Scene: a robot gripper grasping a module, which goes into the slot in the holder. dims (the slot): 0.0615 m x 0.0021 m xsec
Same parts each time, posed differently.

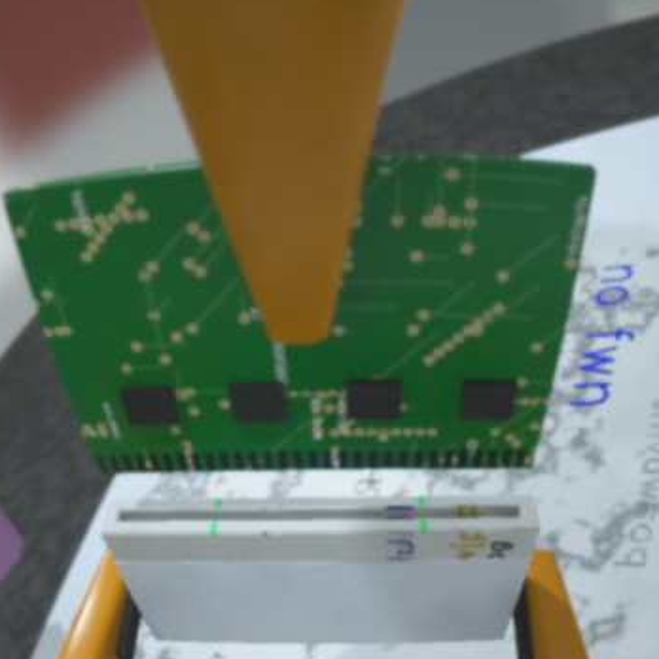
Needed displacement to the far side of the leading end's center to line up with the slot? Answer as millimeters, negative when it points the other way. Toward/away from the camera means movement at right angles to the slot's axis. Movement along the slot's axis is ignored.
0.0
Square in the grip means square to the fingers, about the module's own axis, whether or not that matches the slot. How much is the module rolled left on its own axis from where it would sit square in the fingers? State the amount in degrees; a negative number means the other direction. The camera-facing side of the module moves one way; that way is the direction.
0
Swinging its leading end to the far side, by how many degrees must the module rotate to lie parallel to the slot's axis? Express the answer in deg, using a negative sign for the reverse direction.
0

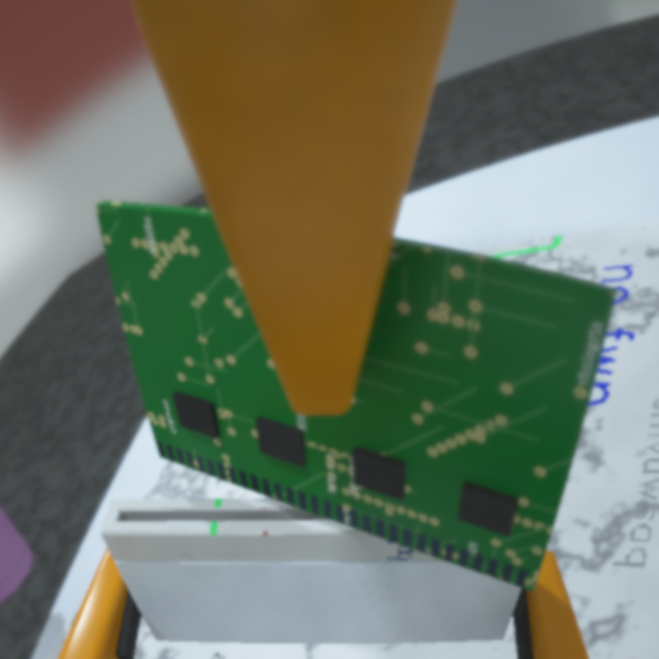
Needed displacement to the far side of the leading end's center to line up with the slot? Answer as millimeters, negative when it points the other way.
2.7
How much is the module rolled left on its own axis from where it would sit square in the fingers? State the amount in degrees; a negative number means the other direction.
26
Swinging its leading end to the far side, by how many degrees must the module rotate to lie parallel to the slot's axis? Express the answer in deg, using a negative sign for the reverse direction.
2

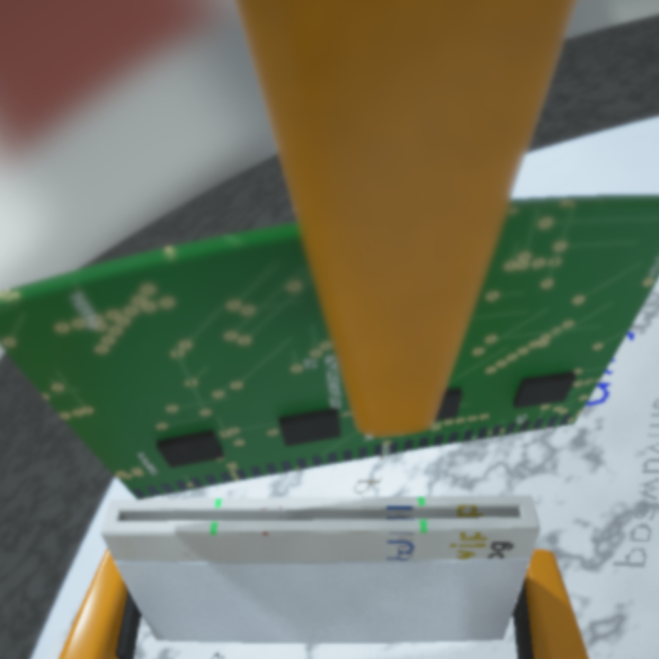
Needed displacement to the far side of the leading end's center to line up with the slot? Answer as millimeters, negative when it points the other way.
0.8
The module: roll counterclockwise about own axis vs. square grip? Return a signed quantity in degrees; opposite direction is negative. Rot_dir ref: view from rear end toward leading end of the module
-1
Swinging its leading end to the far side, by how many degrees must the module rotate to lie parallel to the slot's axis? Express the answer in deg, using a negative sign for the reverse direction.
-21

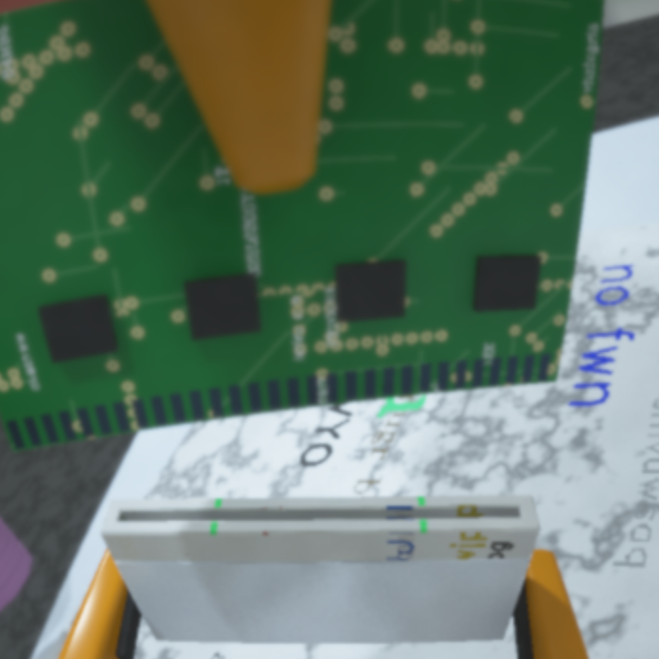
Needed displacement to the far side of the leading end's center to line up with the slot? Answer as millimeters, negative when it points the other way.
9.3
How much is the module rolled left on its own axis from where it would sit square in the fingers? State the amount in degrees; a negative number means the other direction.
-8
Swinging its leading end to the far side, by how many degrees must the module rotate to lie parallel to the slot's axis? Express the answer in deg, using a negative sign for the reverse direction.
8

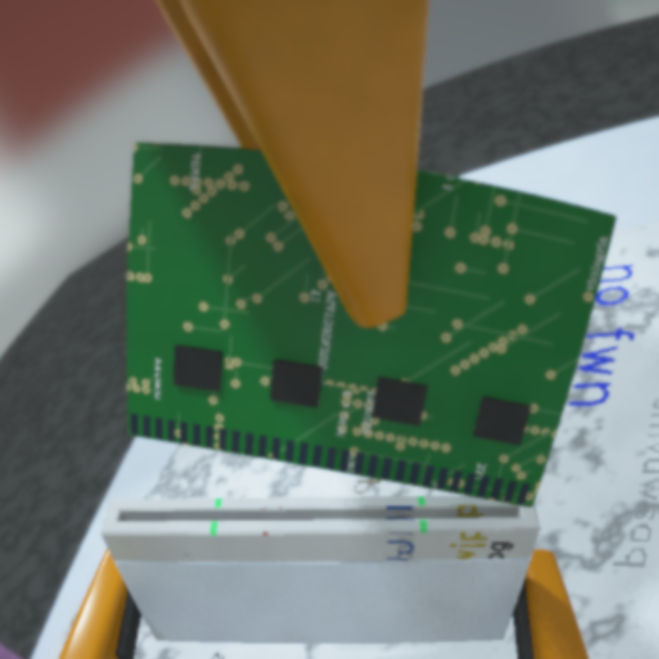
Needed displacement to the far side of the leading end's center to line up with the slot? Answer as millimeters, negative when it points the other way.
-3.4
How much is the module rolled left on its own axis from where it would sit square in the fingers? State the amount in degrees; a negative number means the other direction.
30
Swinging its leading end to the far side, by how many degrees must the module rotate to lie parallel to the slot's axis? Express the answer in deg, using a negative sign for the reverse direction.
15

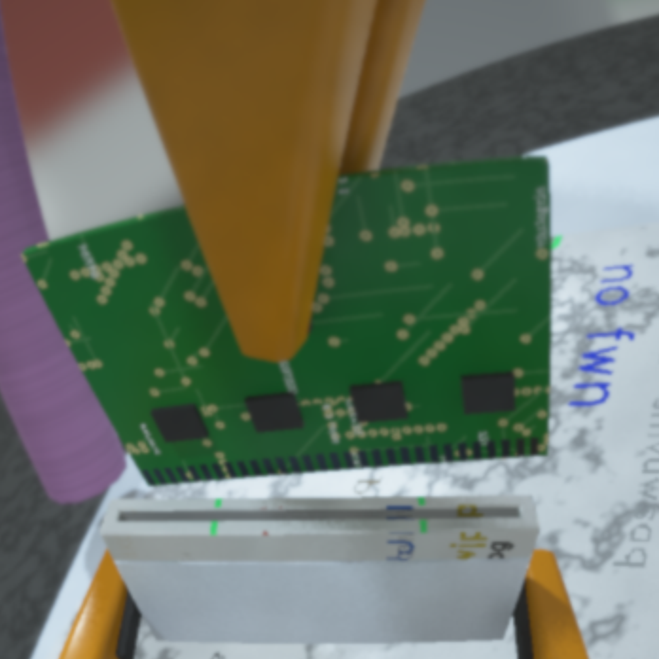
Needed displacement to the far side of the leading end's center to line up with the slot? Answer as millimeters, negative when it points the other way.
-3.9
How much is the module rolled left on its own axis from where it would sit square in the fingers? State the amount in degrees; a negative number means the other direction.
-16

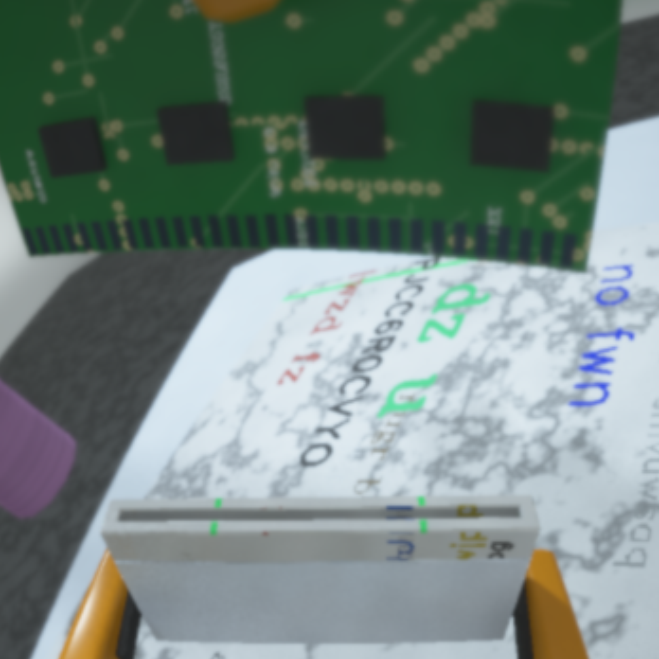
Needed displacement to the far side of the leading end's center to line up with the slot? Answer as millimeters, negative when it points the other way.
2.1
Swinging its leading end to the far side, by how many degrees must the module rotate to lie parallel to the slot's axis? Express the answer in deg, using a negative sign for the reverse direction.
0

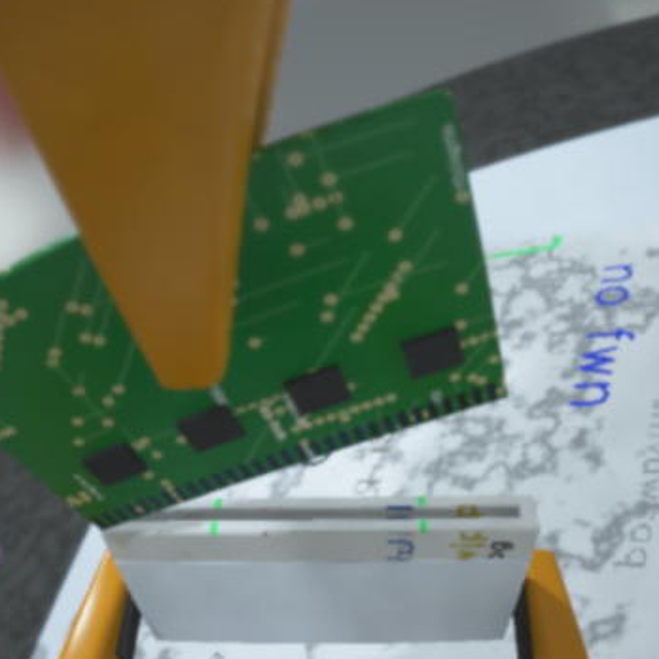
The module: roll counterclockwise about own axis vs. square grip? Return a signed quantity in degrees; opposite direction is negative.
7
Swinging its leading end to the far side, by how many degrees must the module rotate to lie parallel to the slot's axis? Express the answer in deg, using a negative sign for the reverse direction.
-8
